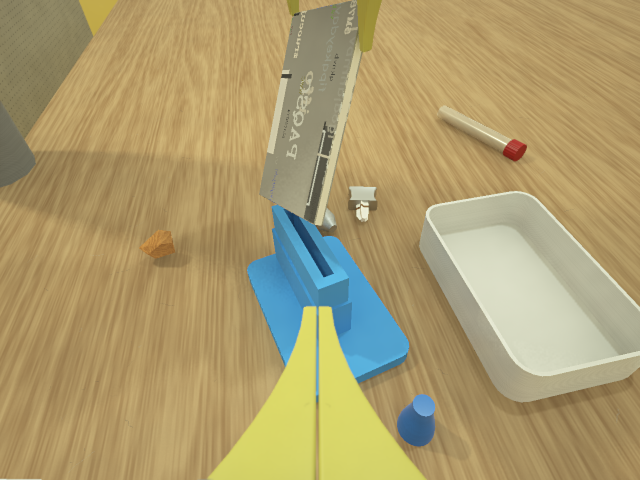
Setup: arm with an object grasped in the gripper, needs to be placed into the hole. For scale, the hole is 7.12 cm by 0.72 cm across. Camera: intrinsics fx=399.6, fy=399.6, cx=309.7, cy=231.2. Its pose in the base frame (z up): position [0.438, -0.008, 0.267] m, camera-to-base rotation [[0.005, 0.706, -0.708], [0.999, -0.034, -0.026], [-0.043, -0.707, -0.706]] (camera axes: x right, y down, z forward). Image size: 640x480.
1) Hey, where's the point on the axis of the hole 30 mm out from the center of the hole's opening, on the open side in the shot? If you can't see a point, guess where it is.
x=304, y=205
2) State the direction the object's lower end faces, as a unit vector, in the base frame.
[0.50, -0.25, -0.83]
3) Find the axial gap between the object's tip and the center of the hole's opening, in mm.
27 mm
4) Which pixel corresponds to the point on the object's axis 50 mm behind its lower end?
x=303, y=129
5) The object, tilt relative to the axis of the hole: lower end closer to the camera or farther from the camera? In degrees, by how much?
closer, 30°
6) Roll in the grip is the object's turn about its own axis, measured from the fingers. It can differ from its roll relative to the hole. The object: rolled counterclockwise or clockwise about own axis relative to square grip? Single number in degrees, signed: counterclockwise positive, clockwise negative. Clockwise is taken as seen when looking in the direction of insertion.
-5
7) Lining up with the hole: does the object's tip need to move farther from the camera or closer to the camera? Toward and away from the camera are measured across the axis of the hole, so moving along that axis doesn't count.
closer
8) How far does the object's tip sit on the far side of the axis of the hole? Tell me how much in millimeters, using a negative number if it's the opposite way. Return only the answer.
2
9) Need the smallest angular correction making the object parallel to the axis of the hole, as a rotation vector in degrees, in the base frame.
[15, 31, 0]
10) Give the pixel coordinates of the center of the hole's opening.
x=306, y=238
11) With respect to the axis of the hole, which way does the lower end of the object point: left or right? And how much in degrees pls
left, 17°
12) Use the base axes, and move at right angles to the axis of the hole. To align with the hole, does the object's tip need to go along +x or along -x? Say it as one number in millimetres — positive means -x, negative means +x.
-1
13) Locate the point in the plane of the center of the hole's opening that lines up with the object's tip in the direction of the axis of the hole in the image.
x=290, y=238
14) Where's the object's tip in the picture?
x=287, y=208
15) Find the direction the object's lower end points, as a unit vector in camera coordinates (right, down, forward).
[-0.21, 0.95, 0.24]
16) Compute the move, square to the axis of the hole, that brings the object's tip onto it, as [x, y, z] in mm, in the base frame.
[1.0, 10.9, 0.0]
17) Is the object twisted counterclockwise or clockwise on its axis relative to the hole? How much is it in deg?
counterclockwise, 7°
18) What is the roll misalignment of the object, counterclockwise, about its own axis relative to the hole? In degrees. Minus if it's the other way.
7
